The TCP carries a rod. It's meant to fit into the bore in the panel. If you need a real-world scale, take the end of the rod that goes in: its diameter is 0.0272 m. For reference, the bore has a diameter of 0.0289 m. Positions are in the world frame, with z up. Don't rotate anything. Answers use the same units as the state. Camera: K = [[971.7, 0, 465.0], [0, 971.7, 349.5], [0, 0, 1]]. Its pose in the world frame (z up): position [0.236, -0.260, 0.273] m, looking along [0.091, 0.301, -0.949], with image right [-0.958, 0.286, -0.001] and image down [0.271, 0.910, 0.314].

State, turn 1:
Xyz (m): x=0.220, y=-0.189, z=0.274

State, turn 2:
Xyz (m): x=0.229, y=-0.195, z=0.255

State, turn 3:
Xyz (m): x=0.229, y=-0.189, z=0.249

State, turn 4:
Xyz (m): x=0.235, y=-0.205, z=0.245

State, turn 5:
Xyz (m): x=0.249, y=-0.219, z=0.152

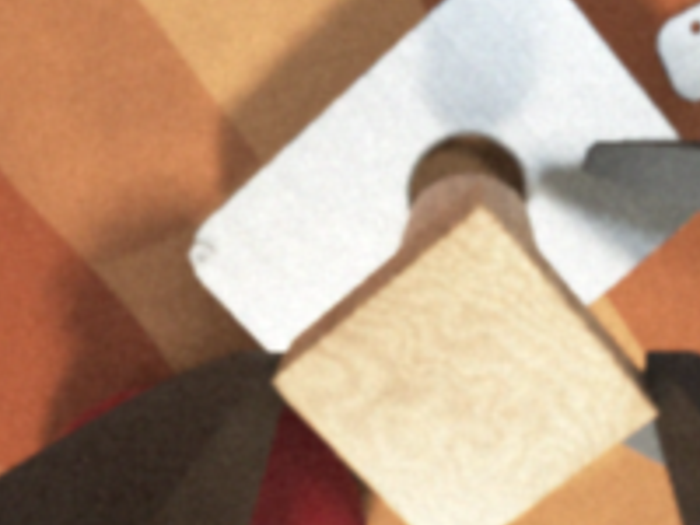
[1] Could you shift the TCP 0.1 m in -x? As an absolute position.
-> x=0.149, y=-0.219, z=0.152
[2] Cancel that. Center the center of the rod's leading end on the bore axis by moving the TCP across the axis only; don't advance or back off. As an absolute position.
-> x=0.248, y=-0.222, z=0.152
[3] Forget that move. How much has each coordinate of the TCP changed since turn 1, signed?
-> x=0.029, y=-0.030, z=-0.122
